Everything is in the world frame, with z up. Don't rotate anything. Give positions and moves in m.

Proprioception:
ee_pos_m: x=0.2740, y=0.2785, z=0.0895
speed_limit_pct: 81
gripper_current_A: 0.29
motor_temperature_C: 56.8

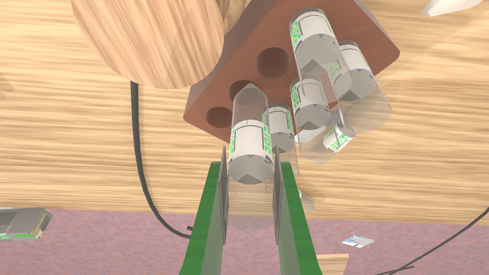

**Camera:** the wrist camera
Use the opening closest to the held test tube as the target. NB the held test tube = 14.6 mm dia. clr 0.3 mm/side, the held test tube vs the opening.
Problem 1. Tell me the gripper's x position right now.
0.2740

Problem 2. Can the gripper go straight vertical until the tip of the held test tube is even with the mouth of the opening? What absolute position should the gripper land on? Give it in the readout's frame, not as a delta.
x=0.2740, y=0.2785, z=0.0892

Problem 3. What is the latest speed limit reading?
81%
